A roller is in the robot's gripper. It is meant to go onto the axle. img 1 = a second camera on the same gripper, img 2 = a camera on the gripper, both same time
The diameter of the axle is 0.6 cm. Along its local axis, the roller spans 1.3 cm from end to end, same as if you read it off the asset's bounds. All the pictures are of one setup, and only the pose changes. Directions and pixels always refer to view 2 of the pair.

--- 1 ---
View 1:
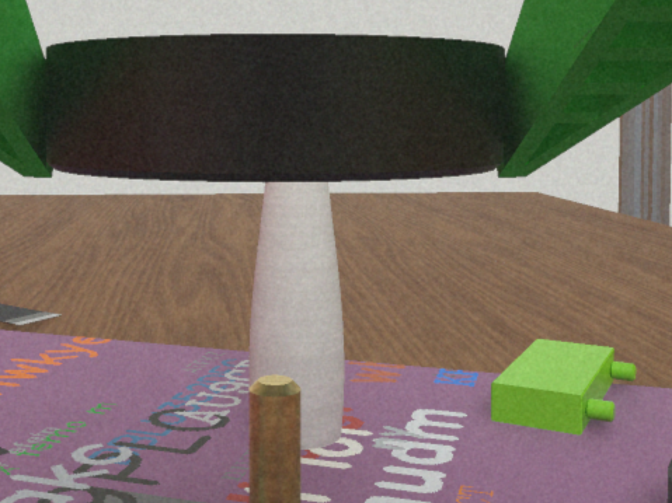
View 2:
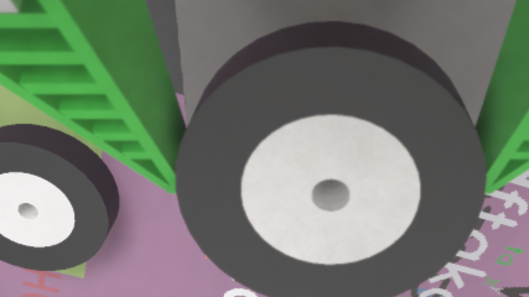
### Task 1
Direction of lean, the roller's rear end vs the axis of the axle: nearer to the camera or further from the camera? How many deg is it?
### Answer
0°
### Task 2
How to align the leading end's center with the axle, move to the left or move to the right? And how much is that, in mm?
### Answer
0.0 mm
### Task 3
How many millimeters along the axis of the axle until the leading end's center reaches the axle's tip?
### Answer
24.8 mm

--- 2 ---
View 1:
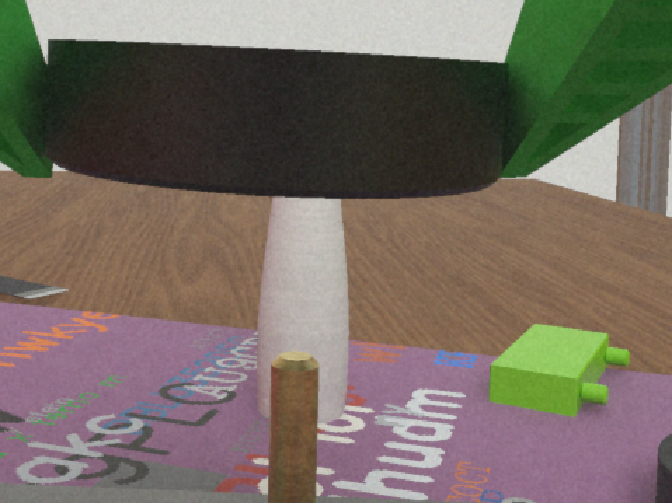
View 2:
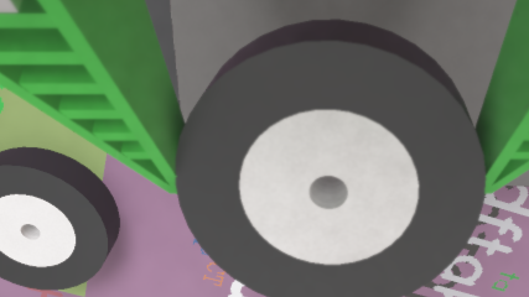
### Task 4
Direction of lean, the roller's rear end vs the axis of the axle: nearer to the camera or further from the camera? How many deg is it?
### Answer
nearer, 1°
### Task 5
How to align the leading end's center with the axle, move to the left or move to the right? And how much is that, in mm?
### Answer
left, 2.9 mm
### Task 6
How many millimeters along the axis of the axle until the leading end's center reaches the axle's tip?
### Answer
24.1 mm

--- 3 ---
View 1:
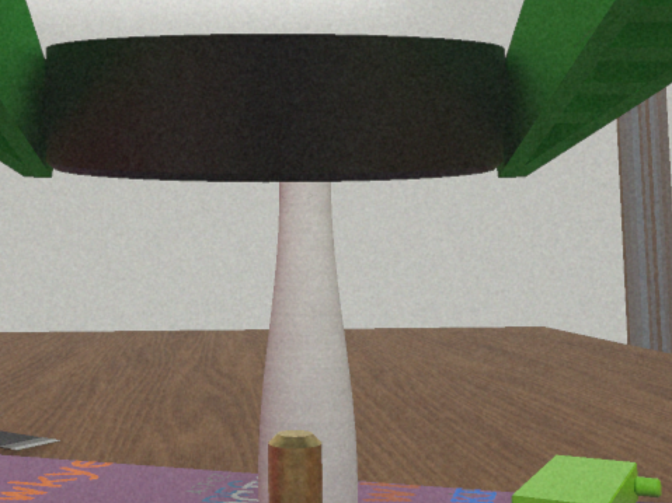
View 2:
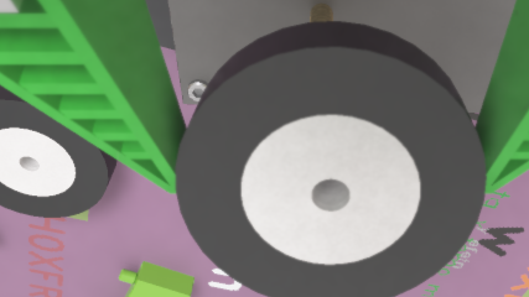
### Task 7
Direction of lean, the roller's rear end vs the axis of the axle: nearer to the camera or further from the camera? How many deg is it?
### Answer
nearer, 9°
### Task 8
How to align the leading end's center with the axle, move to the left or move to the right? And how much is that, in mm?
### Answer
left, 2.1 mm
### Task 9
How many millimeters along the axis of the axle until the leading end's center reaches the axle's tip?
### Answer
29.9 mm

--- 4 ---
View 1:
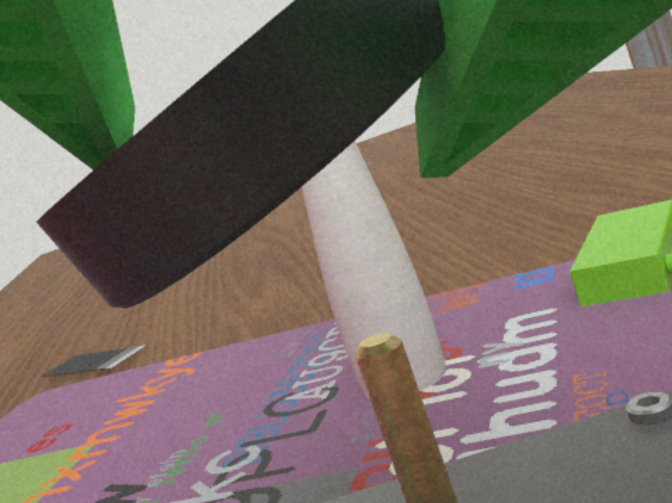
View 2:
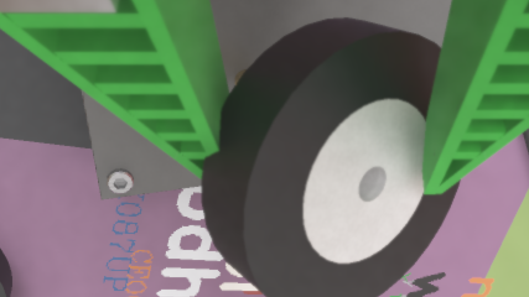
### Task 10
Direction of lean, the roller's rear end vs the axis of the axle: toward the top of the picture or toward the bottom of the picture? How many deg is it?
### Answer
up, 2°
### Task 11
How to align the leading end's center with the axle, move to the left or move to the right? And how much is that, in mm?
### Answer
left, 3.0 mm
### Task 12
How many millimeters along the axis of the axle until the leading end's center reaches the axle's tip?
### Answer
24.5 mm
